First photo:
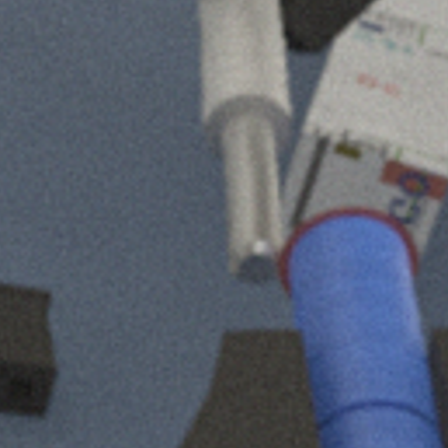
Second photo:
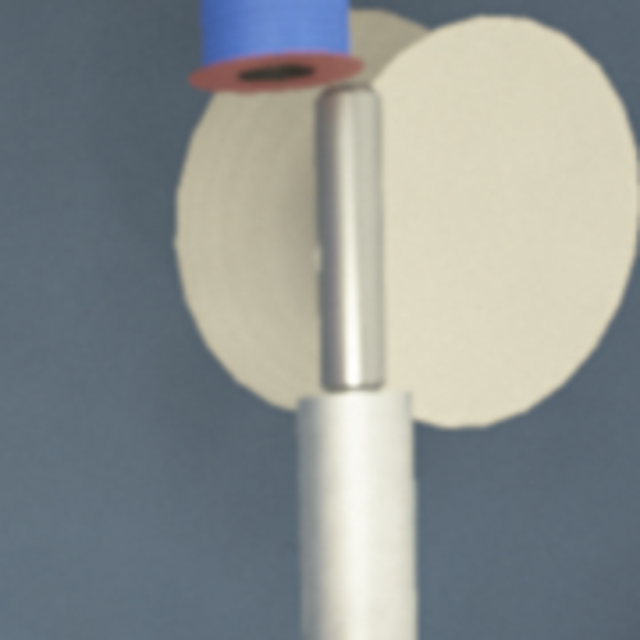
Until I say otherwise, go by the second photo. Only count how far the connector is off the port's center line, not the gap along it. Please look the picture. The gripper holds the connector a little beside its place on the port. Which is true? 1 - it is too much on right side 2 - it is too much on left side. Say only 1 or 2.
1

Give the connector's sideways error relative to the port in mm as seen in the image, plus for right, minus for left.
+4 mm

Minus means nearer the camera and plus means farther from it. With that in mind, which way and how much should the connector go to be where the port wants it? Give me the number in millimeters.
-5 mm

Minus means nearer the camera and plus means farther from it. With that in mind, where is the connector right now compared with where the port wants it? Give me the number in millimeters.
+5 mm

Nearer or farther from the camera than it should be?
farther
